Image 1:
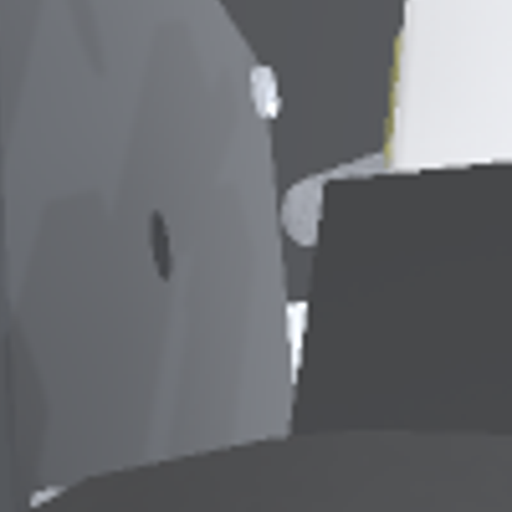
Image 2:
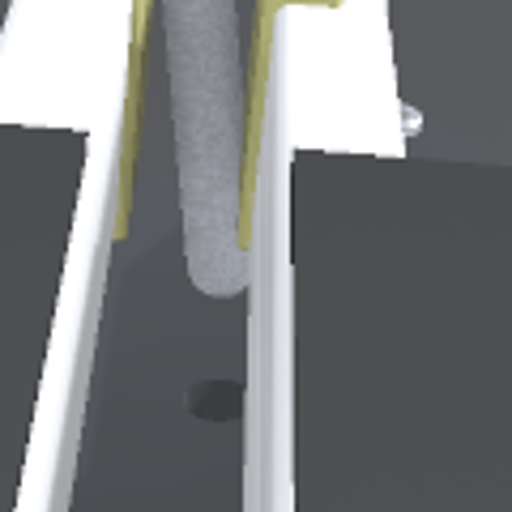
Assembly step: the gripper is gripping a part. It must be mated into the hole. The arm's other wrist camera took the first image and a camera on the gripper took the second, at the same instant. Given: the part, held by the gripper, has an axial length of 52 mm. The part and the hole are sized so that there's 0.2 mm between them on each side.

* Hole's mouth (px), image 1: (160, 245)
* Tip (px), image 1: (284, 224)
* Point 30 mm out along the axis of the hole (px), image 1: (466, 195)
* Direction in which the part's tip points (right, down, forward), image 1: [-0.94, 0.34, 0.09]
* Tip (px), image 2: (224, 293)
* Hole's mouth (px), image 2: (218, 399)
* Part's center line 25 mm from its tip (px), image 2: (203, 47)
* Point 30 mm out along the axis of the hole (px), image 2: (233, 131)
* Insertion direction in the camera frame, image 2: [-0.08, 0.92, 0.38]
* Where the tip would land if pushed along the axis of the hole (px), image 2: (218, 398)
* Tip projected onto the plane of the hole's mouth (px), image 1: (160, 244)
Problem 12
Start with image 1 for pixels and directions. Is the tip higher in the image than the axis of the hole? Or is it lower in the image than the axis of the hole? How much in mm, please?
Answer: Higher, 0.1 mm
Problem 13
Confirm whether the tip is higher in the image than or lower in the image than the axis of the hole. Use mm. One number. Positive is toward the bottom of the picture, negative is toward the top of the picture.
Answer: -0.1
